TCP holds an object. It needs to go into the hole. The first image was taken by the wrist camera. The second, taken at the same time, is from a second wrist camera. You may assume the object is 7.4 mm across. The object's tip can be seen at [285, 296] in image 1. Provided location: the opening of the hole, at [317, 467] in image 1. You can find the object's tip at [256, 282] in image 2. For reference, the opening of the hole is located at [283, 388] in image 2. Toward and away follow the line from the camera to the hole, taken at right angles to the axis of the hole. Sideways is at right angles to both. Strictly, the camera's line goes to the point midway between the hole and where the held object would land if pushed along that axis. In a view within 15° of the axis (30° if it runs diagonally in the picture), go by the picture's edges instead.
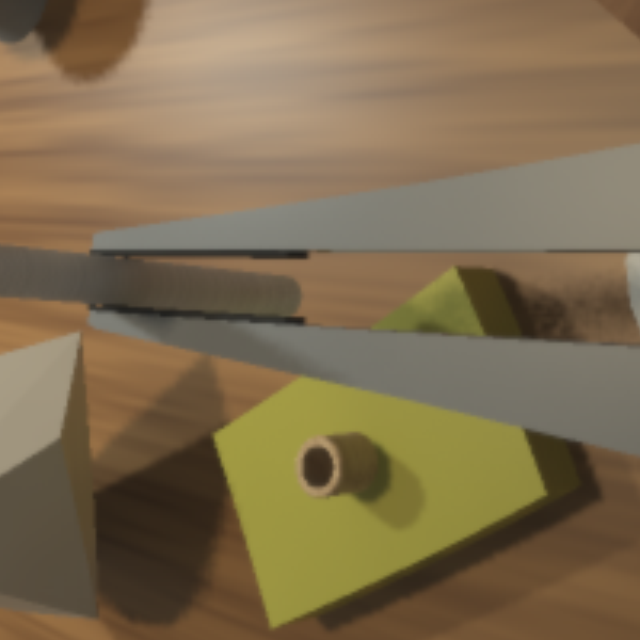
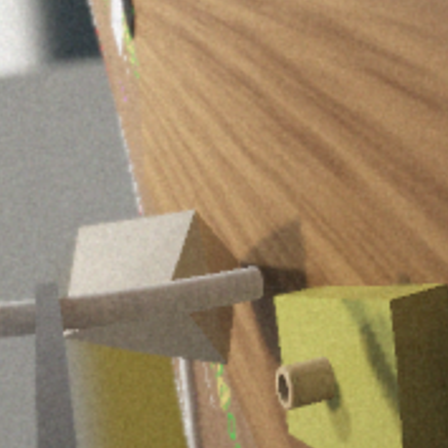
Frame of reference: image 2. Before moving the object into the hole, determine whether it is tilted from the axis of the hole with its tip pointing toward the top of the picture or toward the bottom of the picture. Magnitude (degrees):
Up, 1 degree

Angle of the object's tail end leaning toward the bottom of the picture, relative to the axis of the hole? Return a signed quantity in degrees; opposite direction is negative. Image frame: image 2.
1

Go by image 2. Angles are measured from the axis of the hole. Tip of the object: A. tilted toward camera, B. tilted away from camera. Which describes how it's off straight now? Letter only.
B

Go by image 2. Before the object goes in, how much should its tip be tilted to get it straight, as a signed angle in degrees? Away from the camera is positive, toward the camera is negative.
-4°

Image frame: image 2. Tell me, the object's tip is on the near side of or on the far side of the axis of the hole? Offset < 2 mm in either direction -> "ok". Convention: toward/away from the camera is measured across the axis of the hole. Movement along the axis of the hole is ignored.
Near side

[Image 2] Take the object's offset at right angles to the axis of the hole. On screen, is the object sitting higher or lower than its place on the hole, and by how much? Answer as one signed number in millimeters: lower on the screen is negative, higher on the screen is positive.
+26.1 mm

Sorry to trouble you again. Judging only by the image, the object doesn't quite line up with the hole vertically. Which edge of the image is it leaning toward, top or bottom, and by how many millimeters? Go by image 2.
Top, 26.1 mm

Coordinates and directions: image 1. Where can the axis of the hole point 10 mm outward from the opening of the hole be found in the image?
[283, 471]

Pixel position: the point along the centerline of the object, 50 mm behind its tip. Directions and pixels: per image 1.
[93, 279]

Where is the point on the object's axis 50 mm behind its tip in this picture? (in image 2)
[30, 317]

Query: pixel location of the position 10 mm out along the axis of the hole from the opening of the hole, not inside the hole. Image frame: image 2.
[244, 397]

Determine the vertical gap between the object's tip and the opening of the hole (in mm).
7.4 mm

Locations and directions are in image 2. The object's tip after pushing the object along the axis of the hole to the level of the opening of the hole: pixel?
[287, 276]

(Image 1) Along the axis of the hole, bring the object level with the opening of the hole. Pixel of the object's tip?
[310, 297]

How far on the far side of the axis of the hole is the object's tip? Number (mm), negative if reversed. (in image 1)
1.0

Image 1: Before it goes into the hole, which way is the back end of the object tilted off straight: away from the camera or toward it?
The back end is tilted 4° toward the camera.

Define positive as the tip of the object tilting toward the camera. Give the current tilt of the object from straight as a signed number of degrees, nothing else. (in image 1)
-4

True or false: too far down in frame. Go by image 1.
False

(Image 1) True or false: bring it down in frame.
True
